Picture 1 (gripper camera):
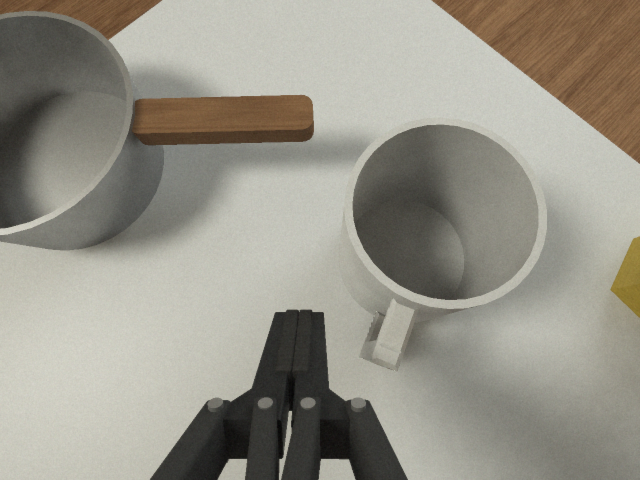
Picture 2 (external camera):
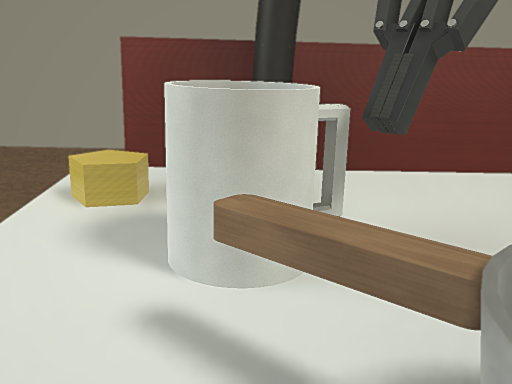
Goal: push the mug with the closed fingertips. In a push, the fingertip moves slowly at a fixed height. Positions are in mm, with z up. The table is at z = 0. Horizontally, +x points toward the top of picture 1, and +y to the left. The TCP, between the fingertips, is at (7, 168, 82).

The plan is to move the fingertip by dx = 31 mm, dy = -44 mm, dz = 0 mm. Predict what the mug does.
It slides along with almost no turn.

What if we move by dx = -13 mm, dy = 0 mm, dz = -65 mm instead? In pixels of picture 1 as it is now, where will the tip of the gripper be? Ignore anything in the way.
(306, 355)

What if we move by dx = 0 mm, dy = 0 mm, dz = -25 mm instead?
(303, 329)

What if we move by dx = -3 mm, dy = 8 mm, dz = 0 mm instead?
(282, 333)

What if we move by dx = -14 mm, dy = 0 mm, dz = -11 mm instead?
(300, 360)

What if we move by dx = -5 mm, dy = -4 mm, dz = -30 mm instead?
(311, 339)

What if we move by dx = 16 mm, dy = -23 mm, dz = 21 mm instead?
(353, 284)

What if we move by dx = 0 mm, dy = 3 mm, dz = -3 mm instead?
(294, 327)
